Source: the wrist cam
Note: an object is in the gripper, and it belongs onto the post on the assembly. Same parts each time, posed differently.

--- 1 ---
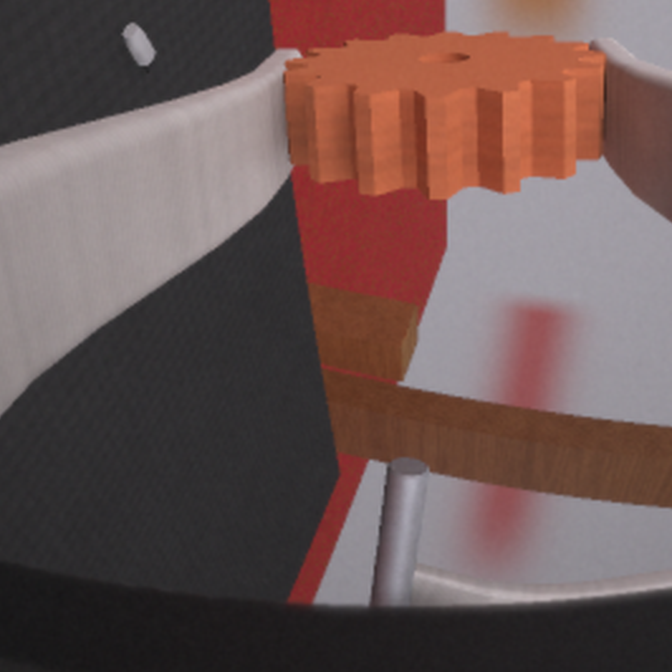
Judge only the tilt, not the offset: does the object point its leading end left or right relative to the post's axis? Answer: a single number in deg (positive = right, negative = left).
8

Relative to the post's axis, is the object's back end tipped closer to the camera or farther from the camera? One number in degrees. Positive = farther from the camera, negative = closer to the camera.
-10

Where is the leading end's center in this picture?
(446, 143)

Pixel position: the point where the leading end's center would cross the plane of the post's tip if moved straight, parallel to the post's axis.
(404, 483)

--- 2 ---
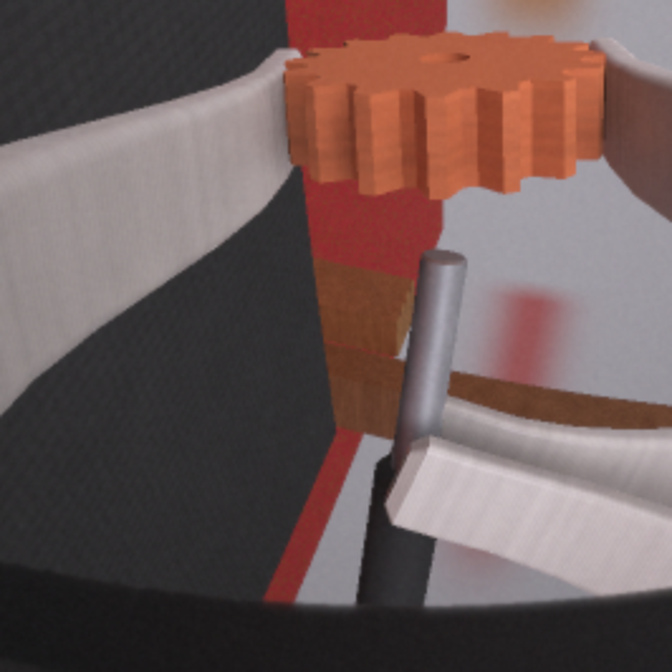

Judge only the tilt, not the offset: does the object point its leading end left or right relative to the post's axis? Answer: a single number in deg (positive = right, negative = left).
9

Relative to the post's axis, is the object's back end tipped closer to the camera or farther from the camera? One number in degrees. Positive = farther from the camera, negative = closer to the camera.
-9

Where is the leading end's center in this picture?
(446, 143)

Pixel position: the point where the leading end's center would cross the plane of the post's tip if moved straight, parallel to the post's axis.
(430, 255)

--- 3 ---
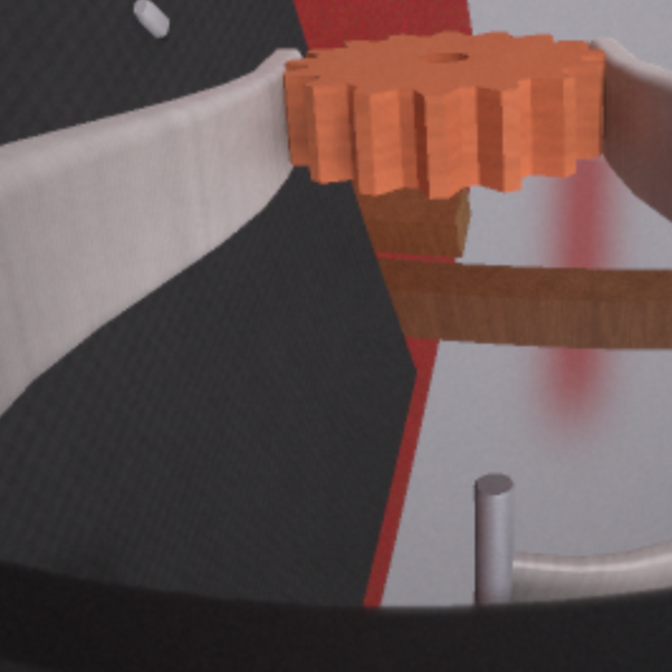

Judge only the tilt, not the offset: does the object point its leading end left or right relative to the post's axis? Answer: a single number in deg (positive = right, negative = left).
0

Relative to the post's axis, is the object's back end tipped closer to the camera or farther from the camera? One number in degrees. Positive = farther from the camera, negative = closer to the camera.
0

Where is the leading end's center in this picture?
(447, 142)

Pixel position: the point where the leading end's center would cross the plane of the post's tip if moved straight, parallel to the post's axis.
(457, 486)

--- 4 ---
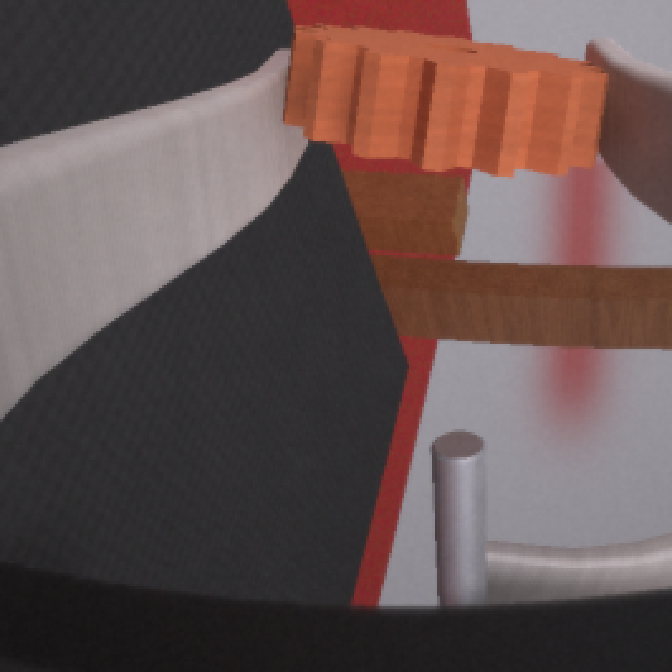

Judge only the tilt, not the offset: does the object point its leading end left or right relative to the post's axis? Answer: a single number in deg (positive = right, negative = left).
-10

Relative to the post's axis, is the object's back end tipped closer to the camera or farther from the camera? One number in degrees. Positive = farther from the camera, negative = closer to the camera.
5

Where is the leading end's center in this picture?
(440, 134)

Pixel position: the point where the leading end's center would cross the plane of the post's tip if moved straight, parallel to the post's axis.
(446, 344)

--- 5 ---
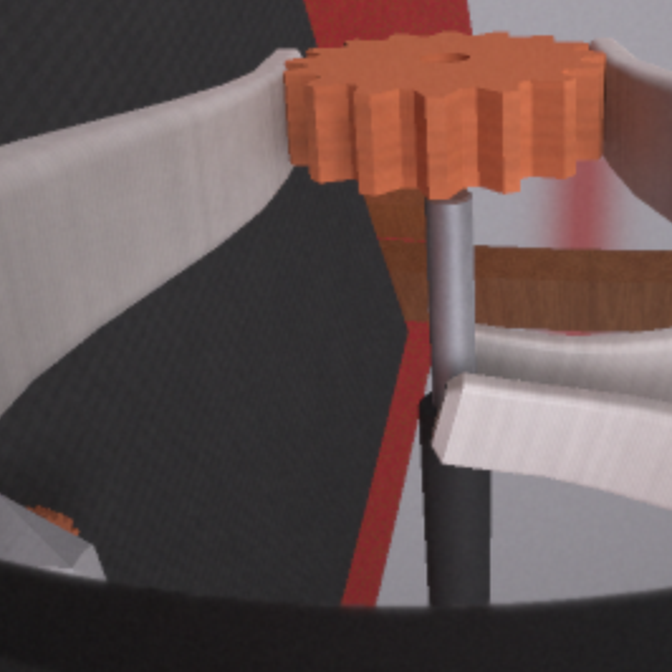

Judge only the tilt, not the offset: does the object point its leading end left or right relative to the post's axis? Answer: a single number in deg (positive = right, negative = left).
0

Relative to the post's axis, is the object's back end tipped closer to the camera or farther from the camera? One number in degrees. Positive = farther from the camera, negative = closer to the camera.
0

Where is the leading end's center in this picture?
(446, 143)

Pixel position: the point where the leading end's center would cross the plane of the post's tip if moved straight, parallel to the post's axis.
(448, 193)

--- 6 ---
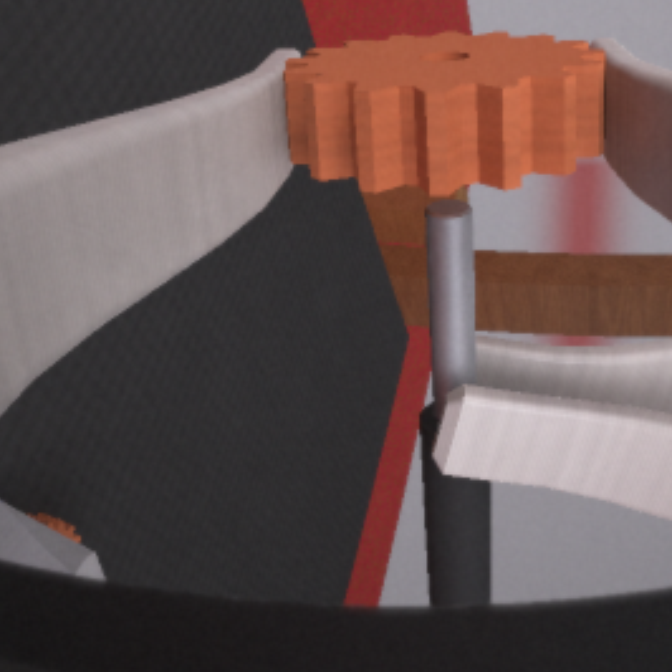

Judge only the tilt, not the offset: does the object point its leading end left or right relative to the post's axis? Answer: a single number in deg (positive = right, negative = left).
0

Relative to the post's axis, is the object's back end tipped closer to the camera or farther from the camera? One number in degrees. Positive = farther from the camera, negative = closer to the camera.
0

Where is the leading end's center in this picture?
(447, 142)

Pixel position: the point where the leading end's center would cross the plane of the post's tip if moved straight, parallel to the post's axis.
(449, 206)

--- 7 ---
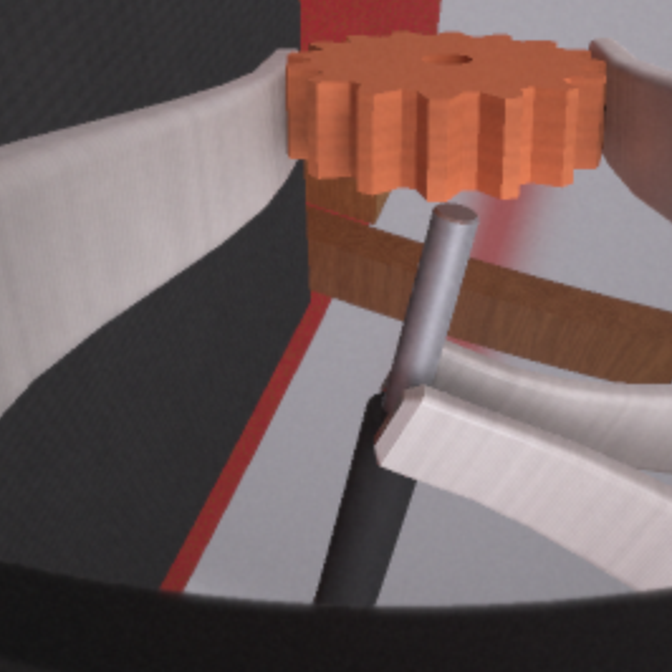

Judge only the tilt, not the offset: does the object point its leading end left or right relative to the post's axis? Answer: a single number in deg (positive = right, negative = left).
12

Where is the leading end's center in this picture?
(445, 144)

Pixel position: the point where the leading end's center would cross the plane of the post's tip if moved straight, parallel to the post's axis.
(429, 206)

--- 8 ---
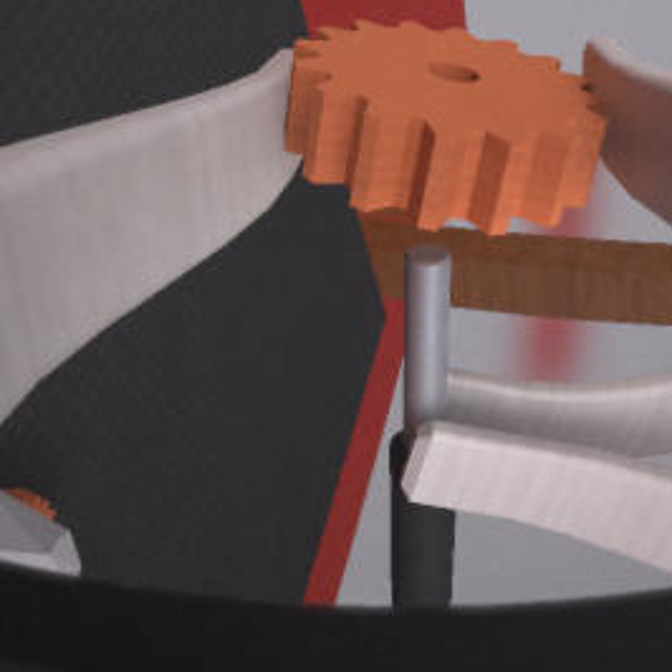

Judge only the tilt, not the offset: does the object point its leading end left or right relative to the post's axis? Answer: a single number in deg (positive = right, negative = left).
-9

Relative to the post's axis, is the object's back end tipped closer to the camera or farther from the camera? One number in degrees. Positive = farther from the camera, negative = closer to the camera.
-6

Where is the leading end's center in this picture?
(437, 152)

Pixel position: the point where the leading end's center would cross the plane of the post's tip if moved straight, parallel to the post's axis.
(435, 252)
